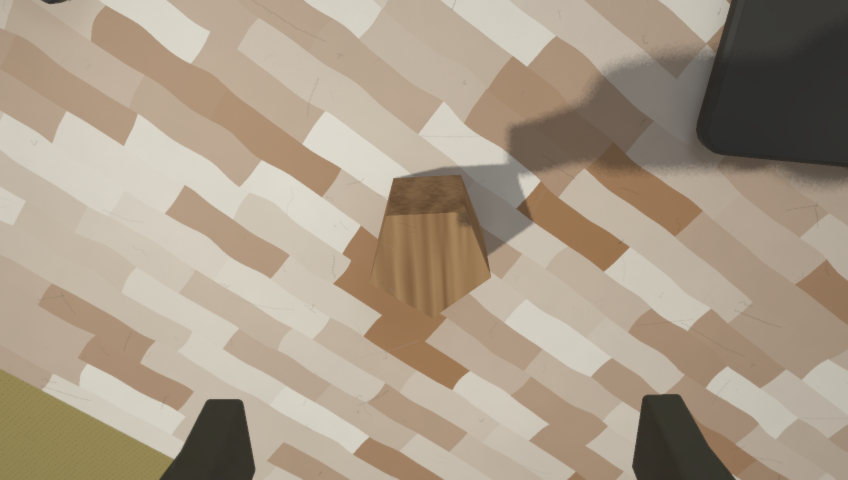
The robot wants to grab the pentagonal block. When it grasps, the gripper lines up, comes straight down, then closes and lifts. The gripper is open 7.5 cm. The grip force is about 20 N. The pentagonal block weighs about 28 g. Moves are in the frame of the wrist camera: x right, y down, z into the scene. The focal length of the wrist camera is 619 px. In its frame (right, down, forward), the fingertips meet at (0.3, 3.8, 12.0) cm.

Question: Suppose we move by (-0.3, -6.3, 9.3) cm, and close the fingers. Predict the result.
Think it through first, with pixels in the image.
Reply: Open fingertips: (318, 169) and (535, 165)
Their height above the table: 2.7 cm
Way in: clear.
Between the pads: nothing. They close 0.4 cm to the side of it.
Answer: The fingers miss it, and close on air.

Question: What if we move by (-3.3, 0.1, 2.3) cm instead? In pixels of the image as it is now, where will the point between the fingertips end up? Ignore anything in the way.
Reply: (296, 408)

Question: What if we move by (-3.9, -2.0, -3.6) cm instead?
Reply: (166, 370)
